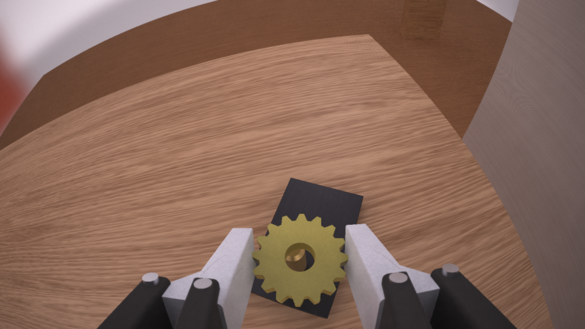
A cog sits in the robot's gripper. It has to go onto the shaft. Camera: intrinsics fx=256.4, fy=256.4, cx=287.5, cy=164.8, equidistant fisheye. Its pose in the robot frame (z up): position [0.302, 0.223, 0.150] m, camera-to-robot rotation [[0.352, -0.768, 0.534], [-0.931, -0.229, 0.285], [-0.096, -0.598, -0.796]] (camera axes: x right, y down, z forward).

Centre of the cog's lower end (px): (300, 262)
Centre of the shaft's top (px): (292, 248)
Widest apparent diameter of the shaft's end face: 17 px
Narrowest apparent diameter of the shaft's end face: 15 px
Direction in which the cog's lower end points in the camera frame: [0.05, 0.60, 0.80]
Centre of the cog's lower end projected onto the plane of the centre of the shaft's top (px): (301, 269)
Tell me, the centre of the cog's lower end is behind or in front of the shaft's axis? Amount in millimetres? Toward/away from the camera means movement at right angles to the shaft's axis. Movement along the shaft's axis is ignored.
In front, 10.7 mm
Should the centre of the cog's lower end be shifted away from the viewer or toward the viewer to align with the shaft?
Away
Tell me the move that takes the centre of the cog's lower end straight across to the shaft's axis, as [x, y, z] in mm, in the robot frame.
[8.0, 7.3, 0.0]
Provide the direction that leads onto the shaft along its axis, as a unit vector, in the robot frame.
[0.00, 0.00, -1.00]
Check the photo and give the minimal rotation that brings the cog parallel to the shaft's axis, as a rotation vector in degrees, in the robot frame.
[-3, -1, 0]
